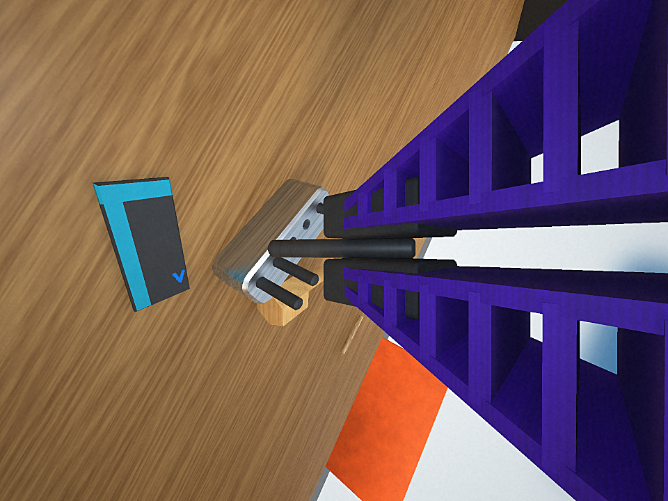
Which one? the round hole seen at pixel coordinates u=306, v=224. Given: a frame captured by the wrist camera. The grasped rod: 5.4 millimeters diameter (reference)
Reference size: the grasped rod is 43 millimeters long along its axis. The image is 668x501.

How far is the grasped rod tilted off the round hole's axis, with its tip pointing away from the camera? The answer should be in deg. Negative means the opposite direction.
-6

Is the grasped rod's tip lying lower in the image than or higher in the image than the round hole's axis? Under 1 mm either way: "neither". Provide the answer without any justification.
lower

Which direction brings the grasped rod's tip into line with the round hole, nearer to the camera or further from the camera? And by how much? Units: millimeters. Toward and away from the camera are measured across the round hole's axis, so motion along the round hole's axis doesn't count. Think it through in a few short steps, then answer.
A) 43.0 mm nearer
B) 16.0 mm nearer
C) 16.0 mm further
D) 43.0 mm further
Tip at (271, 248), round hole at (306, 224)
Gap along the axis ≈ 22.1 mm
Pushed straight in, it lands at (227, 227)
Its miss has a component of 69.6 px nearer to the camera
Scale that way ≈ 1.62 px/mm
Offset = 69.6 / 1.62 = 43.0 mm
So: D

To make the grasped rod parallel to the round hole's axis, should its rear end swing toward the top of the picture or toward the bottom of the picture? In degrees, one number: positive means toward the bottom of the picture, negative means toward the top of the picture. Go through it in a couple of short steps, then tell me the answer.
Tip at (271, 248)
30 mm back along its center line: (365, 248)
If it were straight, that would be at (353, 287)
The difference has a component of 40.7 px toward the top of the picture
At about 3.8 px/mm, that's 40.7 / 3.8 = 10.7 mm
Its rear end leans asin(10.7 / 30) = 21° that way, so its tip points toward the bottom of the picture
So: 21

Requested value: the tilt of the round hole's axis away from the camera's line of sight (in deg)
54°
